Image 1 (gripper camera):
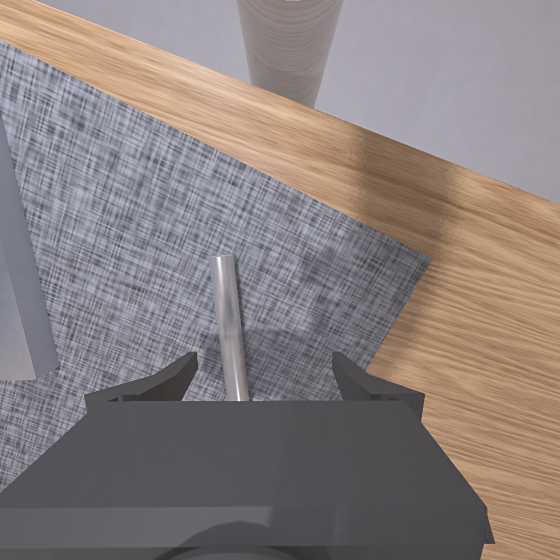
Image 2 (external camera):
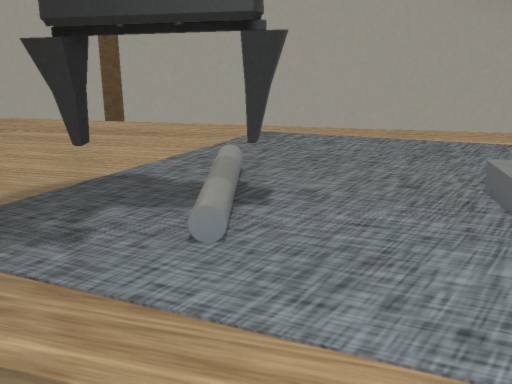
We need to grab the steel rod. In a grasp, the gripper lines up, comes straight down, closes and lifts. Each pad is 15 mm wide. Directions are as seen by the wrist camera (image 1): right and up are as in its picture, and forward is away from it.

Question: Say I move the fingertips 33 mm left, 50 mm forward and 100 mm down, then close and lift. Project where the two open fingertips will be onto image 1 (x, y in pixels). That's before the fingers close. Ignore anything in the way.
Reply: (183, 441) and (287, 440)

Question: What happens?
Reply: It swings in the fingers, since they grip too far from its center of mass.

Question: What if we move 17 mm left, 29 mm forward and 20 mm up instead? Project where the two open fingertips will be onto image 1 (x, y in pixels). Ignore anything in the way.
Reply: (190, 326) and (305, 326)
